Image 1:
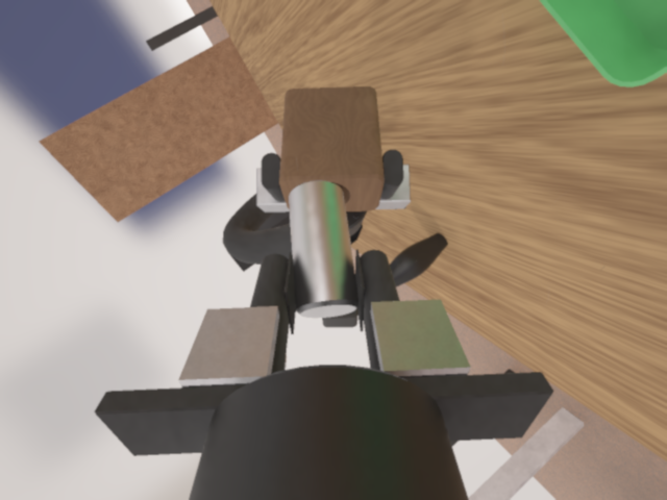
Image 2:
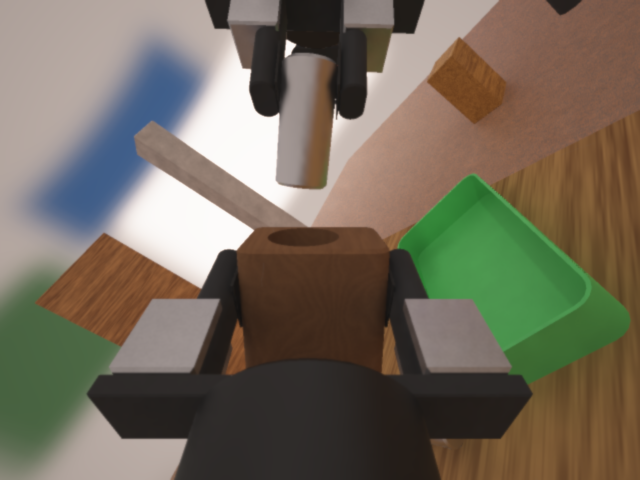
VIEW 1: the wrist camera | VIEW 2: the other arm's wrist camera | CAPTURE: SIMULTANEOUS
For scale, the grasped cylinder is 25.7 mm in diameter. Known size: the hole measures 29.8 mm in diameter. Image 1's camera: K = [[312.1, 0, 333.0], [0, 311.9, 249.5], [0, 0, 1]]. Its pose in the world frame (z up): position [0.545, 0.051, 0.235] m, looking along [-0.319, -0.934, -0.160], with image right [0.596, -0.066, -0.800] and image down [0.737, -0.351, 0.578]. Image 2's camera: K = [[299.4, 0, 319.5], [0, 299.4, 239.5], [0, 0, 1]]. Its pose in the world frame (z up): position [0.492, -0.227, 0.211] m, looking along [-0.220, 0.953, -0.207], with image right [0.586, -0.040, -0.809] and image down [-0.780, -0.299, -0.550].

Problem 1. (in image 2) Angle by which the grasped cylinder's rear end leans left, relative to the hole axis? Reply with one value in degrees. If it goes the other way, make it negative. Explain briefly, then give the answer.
Tip at [300, 186]
50 mm back along its center line: [309, 75]
If it were straight, that would be at [298, 74]
The difference has a component of 11.1 px right
At about 2.2 px/mm, that's 11.1 / 2.2 = 5.0 mm
Its rear end leans asin(5.0 / 50) = 6° that way, so its tip points left
=> -6

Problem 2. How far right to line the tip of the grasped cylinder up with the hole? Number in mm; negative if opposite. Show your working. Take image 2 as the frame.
Tip at [300, 186], hole at [303, 236]
Gap along the axis ≈ 17.8 mm
Pushed straight in, it lands at [301, 221]
Its miss has a component of 2.0 px left
Scale that way ≈ 2.15 px/mm
Offset = 2.0 / 2.15 = 0.9 mm
=> 0.9

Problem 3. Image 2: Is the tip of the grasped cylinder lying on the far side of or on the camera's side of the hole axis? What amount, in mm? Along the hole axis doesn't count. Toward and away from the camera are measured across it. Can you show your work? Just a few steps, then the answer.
Image 2: tip at [300, 186], hole at [303, 236]
Image 1: tip at [315, 194], hole at [324, 196]
Let g be the gap along the axis, d the offset away from image 2's camera, and s the offset to the right in image 2
s ≈ -0.9 mm
In image 2 it looks 25.0 mm out along the axis: 0.97 g + 0.26 d = 25.0
In image 1 it looks -1.0 mm out along the axis: 0.85 g - 0.53 d - 0.06 s = -1.0
Solving: g = 17.7 mm, d = 30.3 mm
=> Far side, 30.3 mm
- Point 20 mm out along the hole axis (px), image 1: [325, 227]
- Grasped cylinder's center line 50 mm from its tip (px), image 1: [327, 298]
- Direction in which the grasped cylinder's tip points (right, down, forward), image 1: [-0.11, -0.92, 0.38]
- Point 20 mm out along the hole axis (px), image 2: [302, 187]
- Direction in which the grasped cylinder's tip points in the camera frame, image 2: [-0.10, 0.96, 0.27]
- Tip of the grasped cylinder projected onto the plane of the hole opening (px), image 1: [316, 163]
